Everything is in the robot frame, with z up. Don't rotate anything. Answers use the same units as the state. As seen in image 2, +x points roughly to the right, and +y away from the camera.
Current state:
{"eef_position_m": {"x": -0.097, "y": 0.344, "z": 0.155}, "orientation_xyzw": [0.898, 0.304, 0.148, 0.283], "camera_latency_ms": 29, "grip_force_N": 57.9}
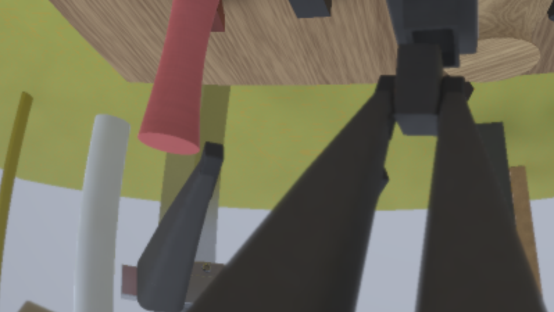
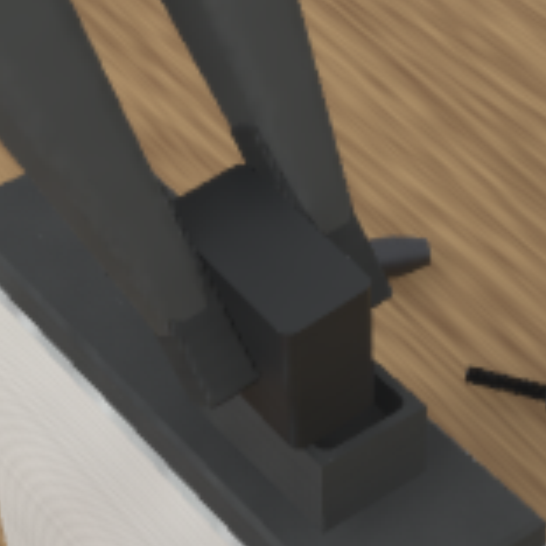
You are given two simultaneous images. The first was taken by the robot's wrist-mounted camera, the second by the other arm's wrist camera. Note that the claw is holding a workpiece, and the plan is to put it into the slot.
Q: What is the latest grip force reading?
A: 57.9 N
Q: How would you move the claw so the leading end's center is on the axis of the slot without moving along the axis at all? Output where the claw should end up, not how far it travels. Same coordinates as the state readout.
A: {"x": -0.094, "y": 0.346, "z": 0.155}
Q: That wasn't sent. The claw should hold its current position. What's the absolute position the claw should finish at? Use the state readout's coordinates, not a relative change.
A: {"x": -0.097, "y": 0.344, "z": 0.155}
